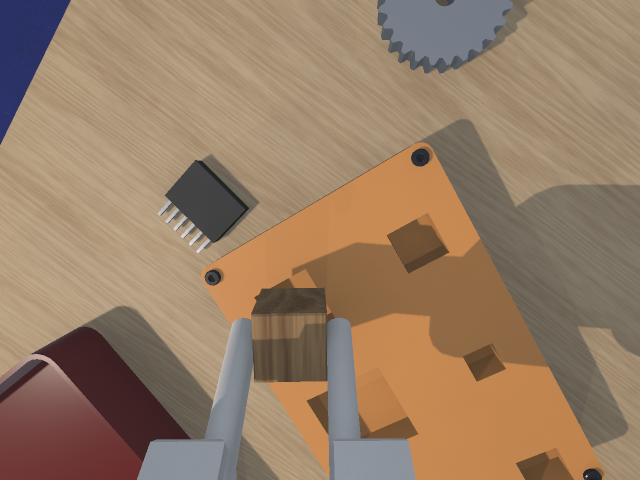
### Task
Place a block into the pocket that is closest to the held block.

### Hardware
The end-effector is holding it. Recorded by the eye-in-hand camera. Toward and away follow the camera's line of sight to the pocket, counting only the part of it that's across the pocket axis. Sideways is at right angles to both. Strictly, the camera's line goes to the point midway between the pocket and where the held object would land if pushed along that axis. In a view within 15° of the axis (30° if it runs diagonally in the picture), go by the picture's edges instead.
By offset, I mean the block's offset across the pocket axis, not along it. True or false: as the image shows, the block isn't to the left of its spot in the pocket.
True
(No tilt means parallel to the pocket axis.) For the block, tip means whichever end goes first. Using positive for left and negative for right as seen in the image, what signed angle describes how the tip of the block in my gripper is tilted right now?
7°
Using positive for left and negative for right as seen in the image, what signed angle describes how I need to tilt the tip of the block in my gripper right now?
-7°
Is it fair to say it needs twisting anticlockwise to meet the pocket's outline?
Yes
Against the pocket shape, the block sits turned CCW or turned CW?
CW
